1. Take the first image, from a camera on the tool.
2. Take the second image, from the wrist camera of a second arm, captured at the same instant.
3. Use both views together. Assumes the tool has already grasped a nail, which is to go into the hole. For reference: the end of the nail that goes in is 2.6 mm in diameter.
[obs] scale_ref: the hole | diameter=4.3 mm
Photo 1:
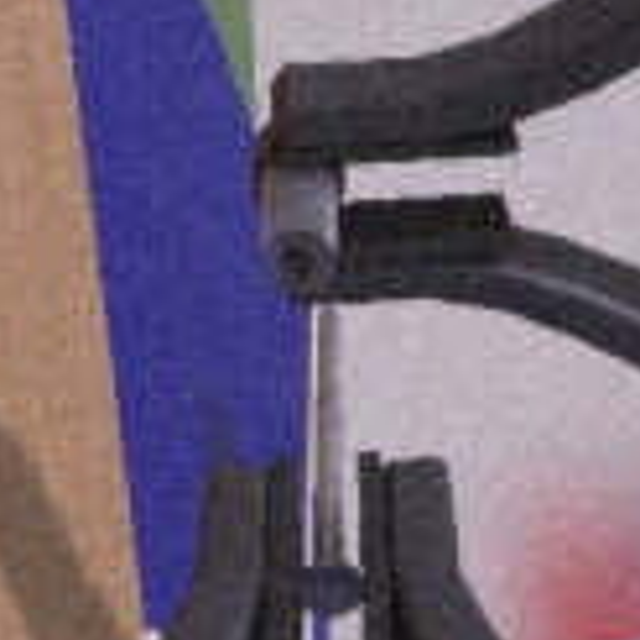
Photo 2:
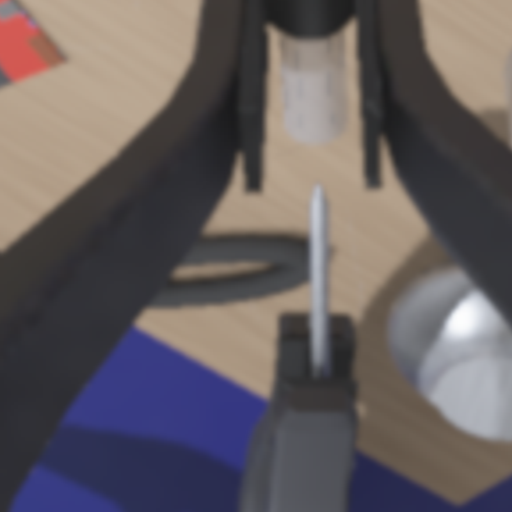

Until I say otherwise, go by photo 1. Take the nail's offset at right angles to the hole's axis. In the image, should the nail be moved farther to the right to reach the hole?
No
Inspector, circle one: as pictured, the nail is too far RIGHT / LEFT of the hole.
Right
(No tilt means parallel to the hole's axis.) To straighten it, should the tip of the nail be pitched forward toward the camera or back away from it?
The tip should be pitched forward toward the camera.
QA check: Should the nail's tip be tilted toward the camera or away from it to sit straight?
The tip should be tilted 2° toward the camera.
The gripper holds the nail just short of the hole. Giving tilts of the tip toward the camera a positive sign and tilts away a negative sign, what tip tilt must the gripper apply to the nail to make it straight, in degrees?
+2°
